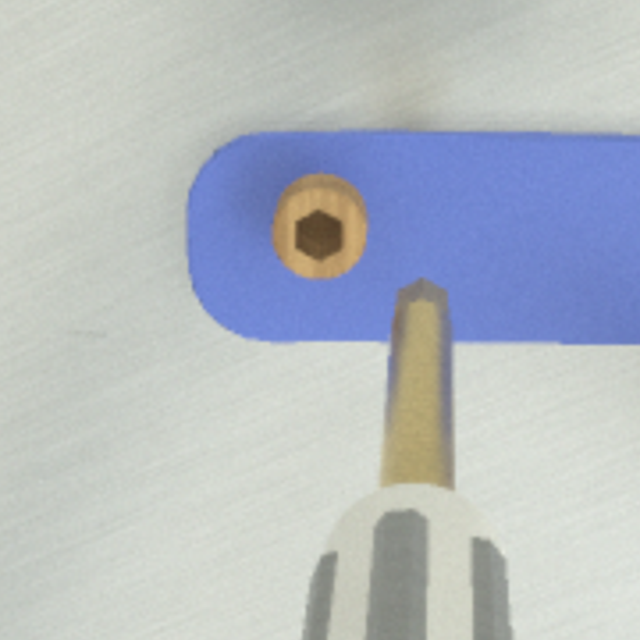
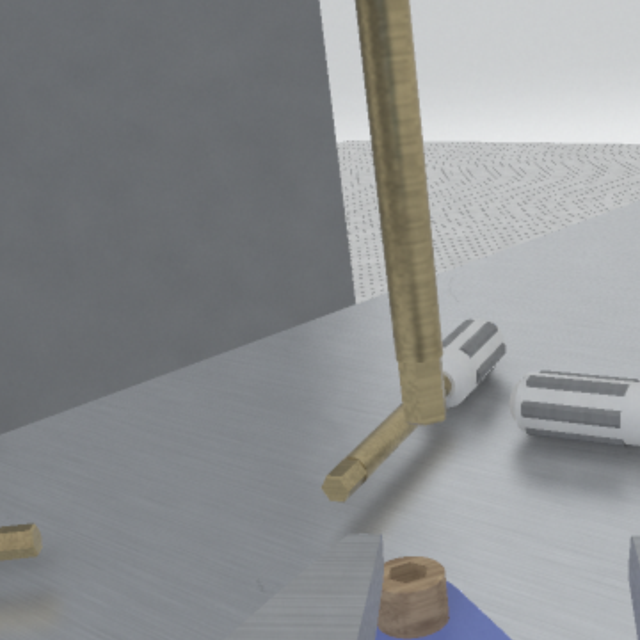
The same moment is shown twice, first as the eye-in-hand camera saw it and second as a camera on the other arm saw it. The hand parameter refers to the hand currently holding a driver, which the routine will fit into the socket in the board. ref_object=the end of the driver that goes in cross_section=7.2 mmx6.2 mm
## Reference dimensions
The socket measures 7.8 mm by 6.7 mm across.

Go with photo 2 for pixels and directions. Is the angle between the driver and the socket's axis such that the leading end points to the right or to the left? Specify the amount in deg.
0 degrees

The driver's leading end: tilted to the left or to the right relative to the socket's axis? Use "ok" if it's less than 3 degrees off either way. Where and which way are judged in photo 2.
ok

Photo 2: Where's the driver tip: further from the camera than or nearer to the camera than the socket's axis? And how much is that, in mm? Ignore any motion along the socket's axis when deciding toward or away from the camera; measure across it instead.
12.4 mm nearer

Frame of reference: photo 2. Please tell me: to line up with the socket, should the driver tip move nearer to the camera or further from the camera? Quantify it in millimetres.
12.4 mm further

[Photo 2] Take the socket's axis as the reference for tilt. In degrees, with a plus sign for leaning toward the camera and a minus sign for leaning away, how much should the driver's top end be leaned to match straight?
+2°

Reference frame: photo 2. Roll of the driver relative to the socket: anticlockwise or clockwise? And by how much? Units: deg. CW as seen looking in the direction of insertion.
0 degrees

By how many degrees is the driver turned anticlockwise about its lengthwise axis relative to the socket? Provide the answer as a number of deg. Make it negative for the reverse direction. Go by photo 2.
0
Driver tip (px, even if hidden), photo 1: (422, 304)
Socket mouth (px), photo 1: (319, 235)
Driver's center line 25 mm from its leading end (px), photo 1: (420, 374)
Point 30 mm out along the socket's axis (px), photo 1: (310, 301)
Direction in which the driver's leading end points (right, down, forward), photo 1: [0.08, -0.51, 0.86]
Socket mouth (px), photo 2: (407, 572)
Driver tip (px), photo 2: (426, 419)
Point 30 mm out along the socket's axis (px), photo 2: (390, 413)
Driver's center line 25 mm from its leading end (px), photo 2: (409, 255)
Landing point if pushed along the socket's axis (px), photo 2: (444, 604)
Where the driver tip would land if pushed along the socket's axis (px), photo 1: (417, 231)

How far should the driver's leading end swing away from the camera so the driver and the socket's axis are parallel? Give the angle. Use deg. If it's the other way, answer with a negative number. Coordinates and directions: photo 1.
0
